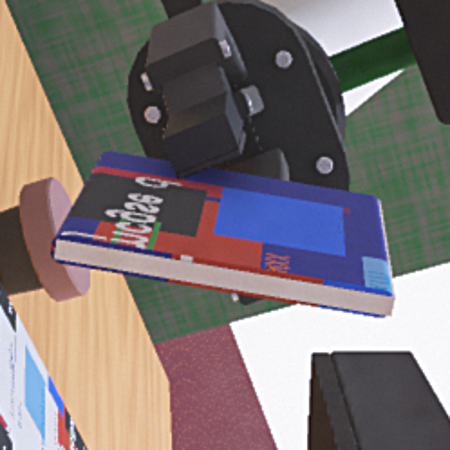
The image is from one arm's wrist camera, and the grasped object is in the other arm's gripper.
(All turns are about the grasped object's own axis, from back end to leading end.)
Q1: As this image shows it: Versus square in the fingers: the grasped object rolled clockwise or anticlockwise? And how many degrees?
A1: 32 degrees clockwise
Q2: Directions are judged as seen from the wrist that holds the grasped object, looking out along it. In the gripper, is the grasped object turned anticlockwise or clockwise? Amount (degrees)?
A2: 32 degrees anticlockwise
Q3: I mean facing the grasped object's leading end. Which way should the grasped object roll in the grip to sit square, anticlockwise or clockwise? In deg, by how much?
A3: 32 degrees anticlockwise
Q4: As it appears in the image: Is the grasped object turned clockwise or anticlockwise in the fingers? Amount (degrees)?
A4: 32 degrees clockwise
